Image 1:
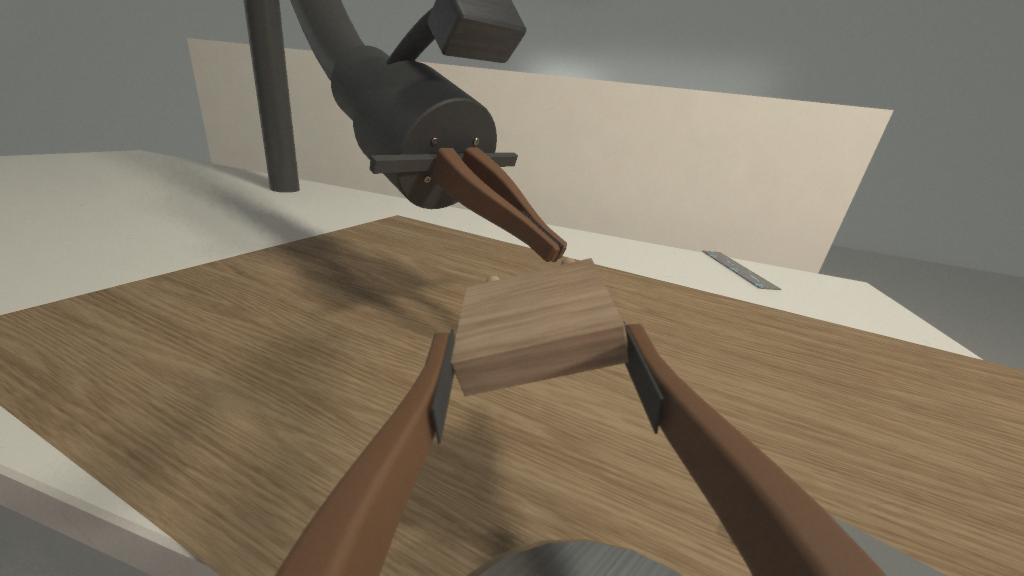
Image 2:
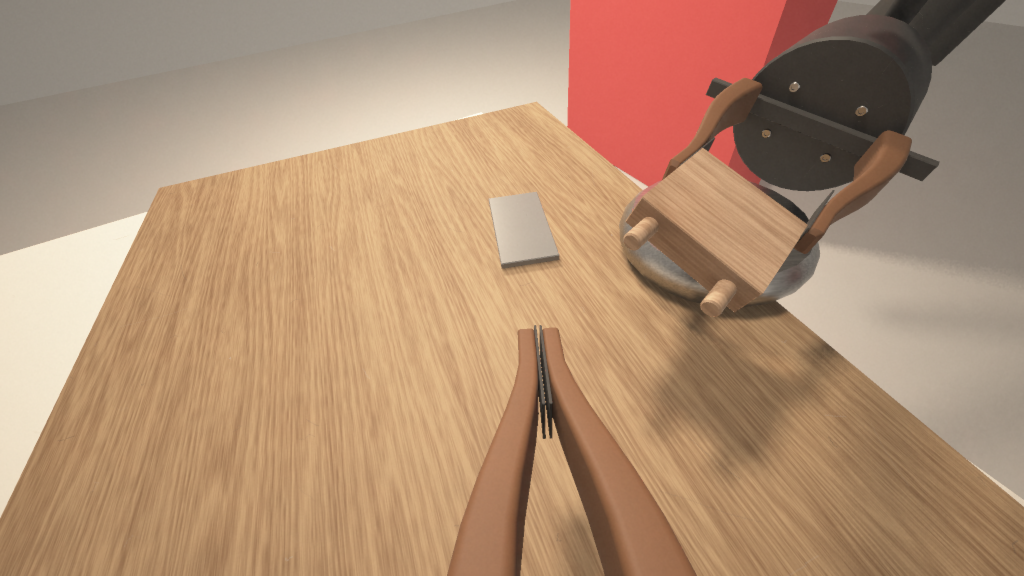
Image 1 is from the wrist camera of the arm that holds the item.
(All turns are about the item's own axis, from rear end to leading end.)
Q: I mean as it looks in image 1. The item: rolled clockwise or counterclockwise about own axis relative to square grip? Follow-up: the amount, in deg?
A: counterclockwise, 12°
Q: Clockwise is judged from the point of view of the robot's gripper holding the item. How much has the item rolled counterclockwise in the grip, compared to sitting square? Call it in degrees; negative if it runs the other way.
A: 12
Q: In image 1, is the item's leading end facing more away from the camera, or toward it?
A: away
